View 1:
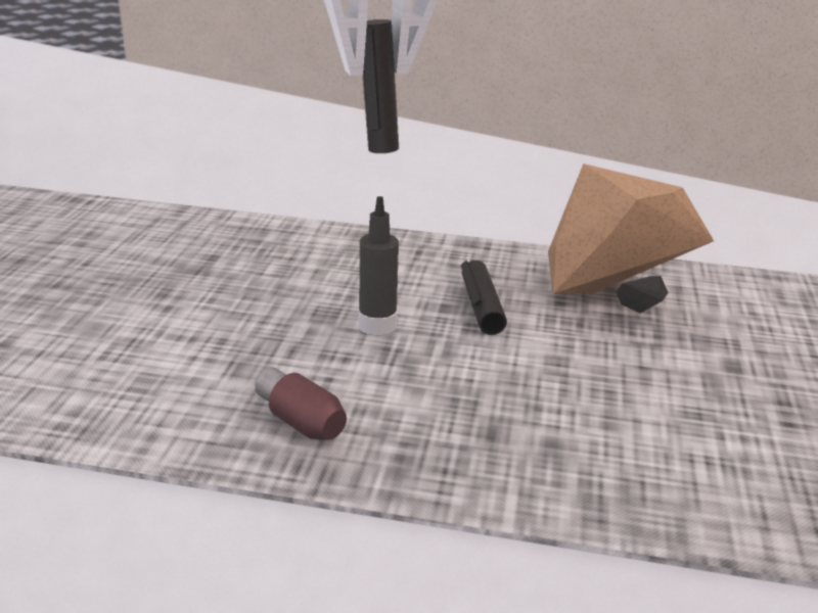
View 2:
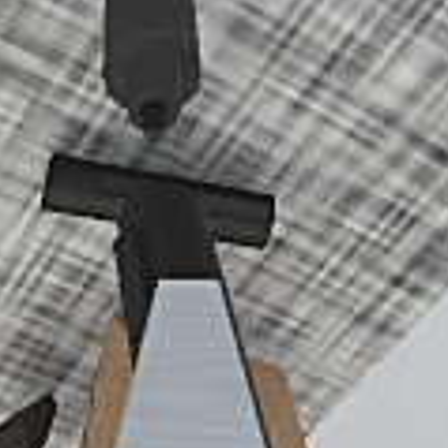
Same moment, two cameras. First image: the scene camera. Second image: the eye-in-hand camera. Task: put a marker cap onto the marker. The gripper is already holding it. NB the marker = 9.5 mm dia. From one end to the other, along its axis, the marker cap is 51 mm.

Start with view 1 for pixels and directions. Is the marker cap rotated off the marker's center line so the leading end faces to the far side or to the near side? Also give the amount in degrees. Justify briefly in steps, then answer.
If it were straight, the marker cap would be seen about 70° from end-on
It's seen about 74° from end-on
Its rear end leans 74 - 70 = 4° to the far side, so its leading end points to the near side
Answer: near side, 4 degrees
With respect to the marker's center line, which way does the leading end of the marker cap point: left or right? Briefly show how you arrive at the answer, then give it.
Leading end at (383, 149)
50 mm back along its center line: (375, 23)
If it were straight, that would be at (386, 25)
The difference has a component of 11.2 px left
At about 2.59 px/mm, that's 11.2 / 2.59 = 4.3 mm
Its rear end leans asin(4.3 / 50) = 5° that way, so its leading end points right
Answer: right
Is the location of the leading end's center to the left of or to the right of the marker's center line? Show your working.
Leading end at (383, 149), marker at (380, 197)
Gap along the axis ≈ 20.7 mm
Pushed straight on, it lands at (382, 196)
Its miss has a component of 2.8 px right
Scale that way ≈ 2.36 px/mm
Offset = 2.8 / 2.36 = 1.2 mm
Answer: right
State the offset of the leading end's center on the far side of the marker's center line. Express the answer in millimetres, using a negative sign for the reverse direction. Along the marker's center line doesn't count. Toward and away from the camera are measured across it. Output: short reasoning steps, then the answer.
View 1: leading end at (383, 149), marker at (380, 197)
View 2: leading end at (161, 220), marker at (154, 137)
Let g be the gap along the axis, d the offset away from view 1's camera, and s the offset to the right in view 1
s ≈ 1.2 mm
In view 1 it looks 19.5 mm out along the axis: 0.92 g + 0.38 d = 19.5
In view 2 it looks 0.5 mm across the axis (right is positive): 0.94 d - 0.35 s = 0.5
Solving: g = 20.8 mm, d = 1.0 mm
Answer: 1.0
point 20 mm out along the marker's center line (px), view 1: (380, 152)
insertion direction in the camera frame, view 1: [-0.03, 0.87, 0.50]
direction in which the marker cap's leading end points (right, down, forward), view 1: [0.06, 0.90, 0.44]
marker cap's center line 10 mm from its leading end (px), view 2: (170, 259)
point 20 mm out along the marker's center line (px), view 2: (157, 209)
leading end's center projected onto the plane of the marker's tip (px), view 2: (158, 144)
